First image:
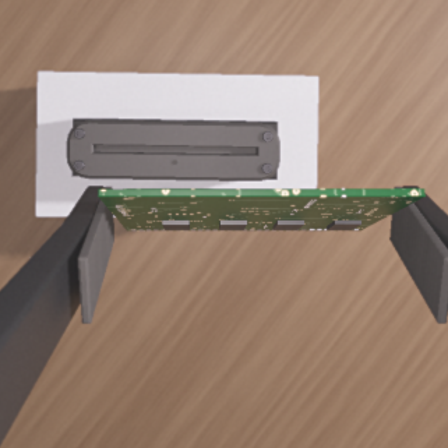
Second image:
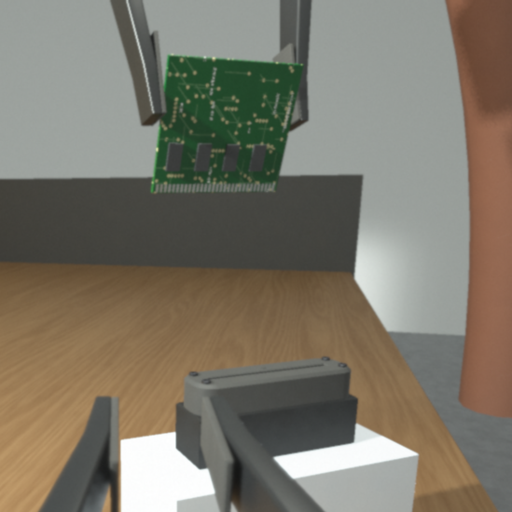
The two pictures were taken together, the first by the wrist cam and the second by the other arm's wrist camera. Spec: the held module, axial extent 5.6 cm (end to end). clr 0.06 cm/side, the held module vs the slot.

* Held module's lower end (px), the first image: (244, 228)
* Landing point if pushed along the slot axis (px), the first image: (231, 192)
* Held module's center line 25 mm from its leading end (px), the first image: (250, 215)
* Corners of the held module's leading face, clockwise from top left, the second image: (153, 192), (271, 190), (273, 191), (154, 193)
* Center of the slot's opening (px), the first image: (175, 150)
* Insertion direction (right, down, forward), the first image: [0.00, 0.00, 1.00]
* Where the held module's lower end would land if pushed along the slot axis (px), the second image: (210, 366)
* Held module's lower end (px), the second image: (215, 192)
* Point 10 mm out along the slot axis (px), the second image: (269, 350)
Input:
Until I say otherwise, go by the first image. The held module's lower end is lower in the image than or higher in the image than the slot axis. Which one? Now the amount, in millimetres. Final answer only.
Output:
16.9 mm lower
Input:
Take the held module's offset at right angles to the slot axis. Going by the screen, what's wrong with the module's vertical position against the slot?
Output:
It's low
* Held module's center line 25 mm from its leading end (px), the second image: (225, 136)
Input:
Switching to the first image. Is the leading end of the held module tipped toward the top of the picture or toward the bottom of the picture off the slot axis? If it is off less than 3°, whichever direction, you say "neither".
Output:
Down
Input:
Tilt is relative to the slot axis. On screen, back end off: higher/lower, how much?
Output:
Higher, 17°
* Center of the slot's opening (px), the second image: (268, 370)
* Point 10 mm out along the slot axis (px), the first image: (174, 151)
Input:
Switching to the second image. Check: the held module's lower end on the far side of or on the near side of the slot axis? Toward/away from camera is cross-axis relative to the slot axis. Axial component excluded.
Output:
Far side
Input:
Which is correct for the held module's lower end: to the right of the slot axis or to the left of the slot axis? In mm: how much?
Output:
27.8 mm left
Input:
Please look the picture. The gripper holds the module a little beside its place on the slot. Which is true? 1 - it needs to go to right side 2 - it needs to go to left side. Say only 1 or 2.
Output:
1
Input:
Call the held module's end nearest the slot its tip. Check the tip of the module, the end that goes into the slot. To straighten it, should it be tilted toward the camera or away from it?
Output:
Toward the camera
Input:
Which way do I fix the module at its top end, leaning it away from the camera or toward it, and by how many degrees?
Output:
Away from the camera, 14°
